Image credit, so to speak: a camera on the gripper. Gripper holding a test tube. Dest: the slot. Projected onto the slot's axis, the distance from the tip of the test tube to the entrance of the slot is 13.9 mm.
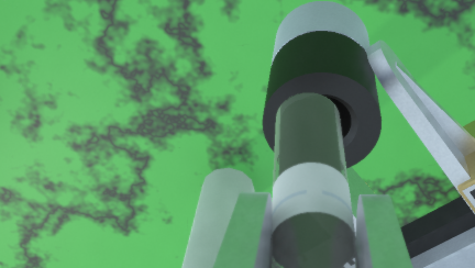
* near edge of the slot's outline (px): (322, 99)
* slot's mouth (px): (321, 125)
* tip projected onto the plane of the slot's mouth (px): (309, 88)
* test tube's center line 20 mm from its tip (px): (309, 170)
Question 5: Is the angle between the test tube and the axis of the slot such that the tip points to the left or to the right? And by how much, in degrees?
3 deg left
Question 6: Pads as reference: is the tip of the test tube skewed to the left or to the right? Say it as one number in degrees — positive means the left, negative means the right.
3
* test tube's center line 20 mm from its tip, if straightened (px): (305, 169)
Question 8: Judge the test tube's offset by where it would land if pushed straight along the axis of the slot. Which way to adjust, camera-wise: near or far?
Far.
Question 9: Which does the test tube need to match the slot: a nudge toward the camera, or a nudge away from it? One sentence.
It needs a nudge away from the camera.
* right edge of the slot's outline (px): (351, 125)
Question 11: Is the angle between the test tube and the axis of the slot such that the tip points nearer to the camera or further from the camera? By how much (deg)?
0 deg
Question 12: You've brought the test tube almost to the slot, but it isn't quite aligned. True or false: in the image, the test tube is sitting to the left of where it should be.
True
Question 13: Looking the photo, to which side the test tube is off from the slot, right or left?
Left
